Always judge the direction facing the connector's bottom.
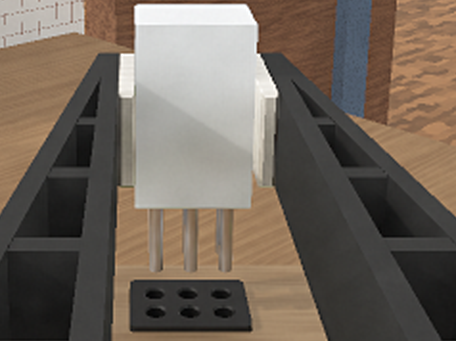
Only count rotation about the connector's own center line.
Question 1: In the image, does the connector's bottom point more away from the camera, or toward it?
away
